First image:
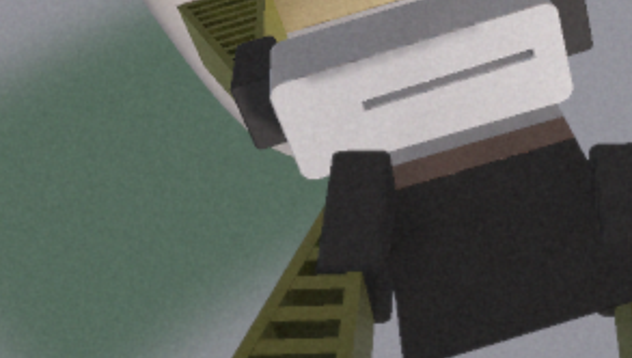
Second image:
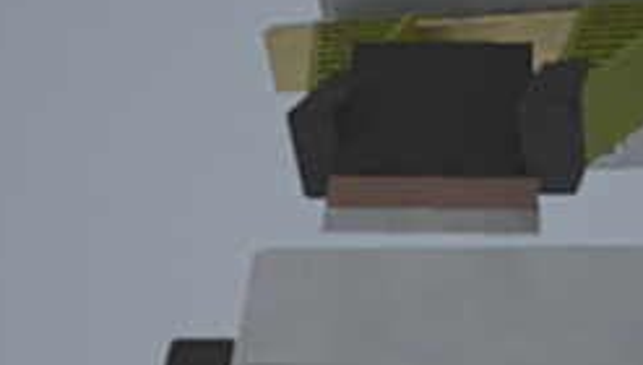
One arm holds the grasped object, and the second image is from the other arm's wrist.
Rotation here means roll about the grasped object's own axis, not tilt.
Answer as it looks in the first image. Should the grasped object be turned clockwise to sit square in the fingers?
Yes
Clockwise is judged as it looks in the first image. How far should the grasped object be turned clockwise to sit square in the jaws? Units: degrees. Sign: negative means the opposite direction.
11
